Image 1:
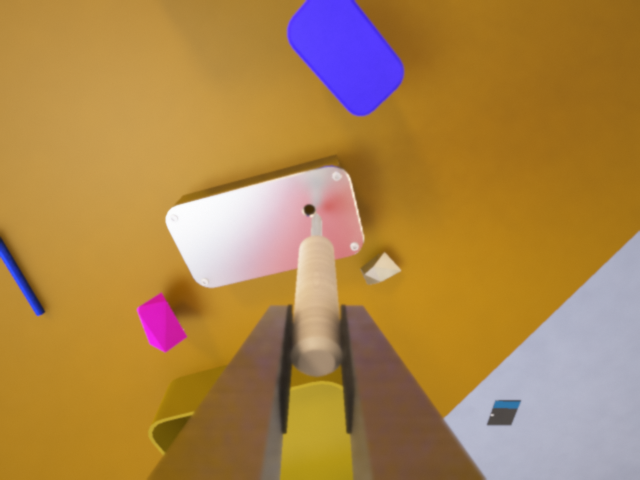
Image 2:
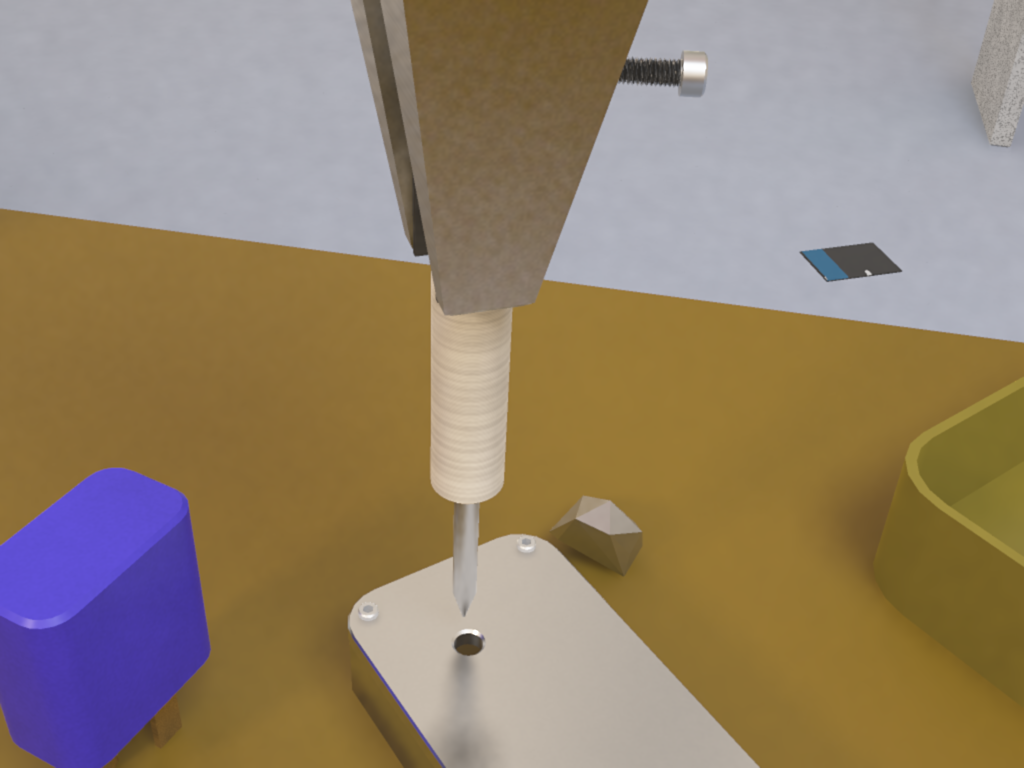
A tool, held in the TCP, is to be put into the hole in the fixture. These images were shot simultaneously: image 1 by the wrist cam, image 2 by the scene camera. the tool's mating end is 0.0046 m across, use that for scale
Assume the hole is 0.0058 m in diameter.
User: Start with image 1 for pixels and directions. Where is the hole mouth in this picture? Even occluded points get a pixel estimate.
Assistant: (309, 210)

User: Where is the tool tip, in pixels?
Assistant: (316, 213)

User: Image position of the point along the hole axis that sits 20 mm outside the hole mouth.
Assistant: (308, 228)

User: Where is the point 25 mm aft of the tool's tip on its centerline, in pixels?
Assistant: (316, 238)

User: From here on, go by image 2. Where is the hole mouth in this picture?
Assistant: (468, 642)

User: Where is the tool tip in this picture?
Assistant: (463, 615)

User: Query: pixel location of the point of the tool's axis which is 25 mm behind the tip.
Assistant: (466, 521)

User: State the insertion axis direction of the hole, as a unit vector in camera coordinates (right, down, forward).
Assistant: [-0.04, 0.80, 0.60]

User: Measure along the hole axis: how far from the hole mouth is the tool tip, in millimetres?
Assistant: 4.0 mm

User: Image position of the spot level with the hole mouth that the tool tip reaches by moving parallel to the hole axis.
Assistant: (463, 629)

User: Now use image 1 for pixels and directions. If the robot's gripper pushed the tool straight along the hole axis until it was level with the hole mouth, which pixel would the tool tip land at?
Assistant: (316, 210)

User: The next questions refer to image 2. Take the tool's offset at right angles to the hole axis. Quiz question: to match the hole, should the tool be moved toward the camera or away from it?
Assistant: Toward it

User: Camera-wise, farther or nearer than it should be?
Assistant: Farther
